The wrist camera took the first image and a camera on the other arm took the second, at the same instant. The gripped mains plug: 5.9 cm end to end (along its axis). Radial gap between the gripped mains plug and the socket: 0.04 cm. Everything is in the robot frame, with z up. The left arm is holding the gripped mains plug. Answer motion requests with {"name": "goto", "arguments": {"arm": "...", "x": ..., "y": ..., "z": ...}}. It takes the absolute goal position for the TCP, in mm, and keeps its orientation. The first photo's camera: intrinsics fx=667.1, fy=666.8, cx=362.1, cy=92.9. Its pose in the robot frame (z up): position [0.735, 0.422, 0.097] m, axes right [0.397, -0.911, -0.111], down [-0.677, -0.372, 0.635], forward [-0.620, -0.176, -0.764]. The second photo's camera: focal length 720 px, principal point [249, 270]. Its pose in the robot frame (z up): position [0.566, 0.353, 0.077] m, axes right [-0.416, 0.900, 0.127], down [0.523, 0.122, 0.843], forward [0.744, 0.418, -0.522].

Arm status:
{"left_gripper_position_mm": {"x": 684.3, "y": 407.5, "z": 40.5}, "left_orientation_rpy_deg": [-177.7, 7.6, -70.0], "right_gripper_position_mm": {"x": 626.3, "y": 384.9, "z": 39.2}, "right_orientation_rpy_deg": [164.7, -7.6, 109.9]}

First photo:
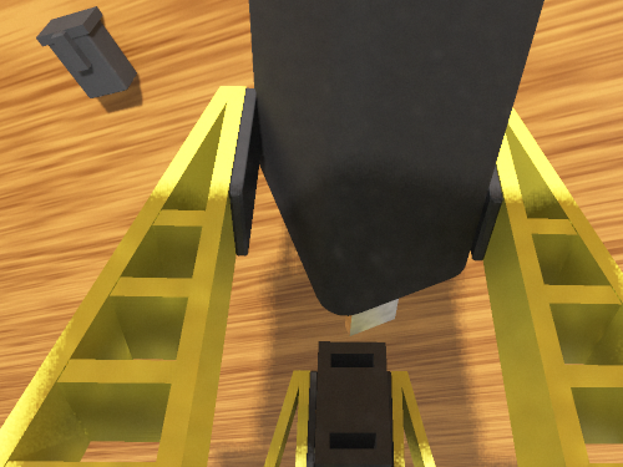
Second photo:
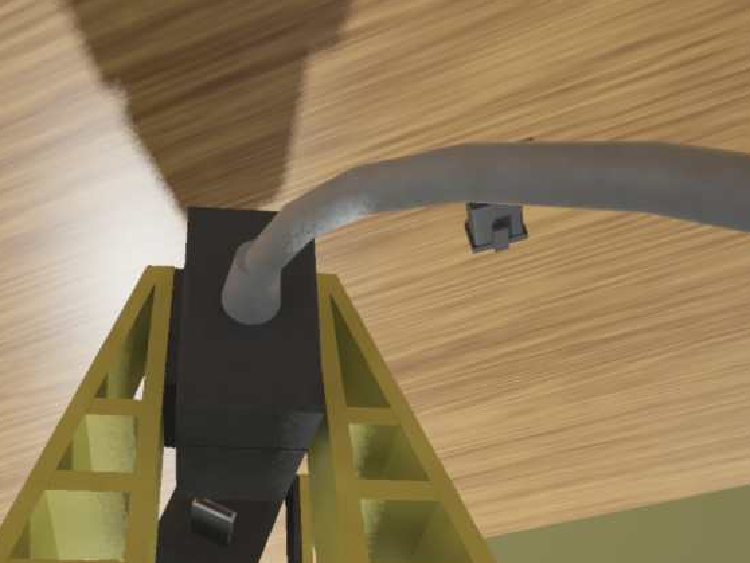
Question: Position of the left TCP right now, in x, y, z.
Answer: {"x": 684.3, "y": 407.5, "z": 40.5}
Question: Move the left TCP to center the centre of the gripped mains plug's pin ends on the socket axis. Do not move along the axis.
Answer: {"name": "goto", "arguments": {"arm": "left", "x": 685.0, "y": 405.5, "z": 42.8}}
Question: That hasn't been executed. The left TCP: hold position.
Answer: {"name": "goto", "arguments": {"arm": "left", "x": 684.3, "y": 407.5, "z": 40.5}}
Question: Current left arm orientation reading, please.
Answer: [-177.7, 7.6, -70.0]
